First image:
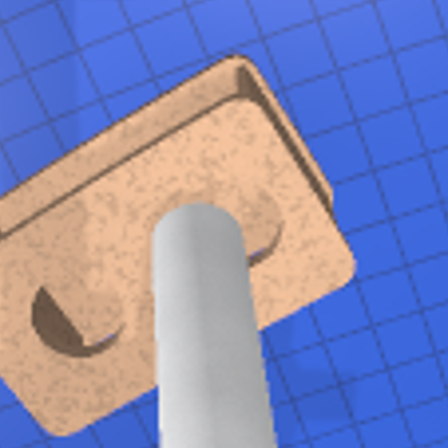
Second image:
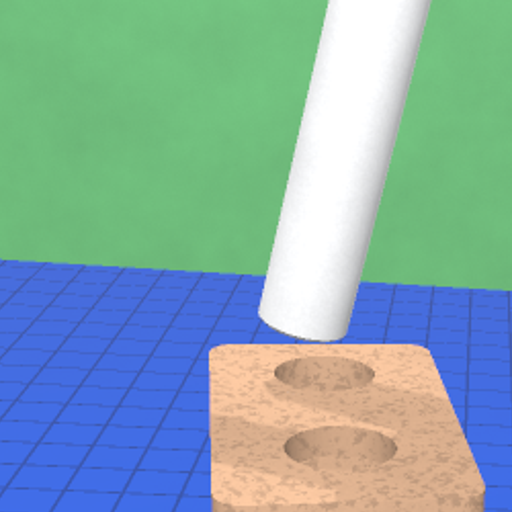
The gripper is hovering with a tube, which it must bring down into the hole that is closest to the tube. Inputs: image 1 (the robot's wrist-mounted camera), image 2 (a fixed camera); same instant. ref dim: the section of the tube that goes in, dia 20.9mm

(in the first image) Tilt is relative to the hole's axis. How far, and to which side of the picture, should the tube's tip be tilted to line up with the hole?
4° to the right
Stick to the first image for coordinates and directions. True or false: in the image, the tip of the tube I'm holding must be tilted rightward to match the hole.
True
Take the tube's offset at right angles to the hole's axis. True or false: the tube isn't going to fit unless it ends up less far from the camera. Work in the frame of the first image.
False
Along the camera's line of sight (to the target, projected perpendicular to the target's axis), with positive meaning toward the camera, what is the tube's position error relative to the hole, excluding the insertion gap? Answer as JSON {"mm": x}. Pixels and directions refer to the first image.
{"mm": 1.6}
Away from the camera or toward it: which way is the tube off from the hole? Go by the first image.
toward
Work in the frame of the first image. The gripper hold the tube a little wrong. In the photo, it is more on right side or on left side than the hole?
Left side
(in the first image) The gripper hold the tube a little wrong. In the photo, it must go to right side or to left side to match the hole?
Right side
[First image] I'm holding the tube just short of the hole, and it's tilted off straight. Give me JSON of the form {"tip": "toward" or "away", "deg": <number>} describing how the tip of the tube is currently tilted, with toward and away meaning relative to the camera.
{"tip": "toward", "deg": 12}
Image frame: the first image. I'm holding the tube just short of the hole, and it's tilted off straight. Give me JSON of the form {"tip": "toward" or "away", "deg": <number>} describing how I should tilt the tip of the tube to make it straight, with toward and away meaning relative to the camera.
{"tip": "away", "deg": 12}
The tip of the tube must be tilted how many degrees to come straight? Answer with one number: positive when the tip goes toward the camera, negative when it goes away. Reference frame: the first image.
-12°
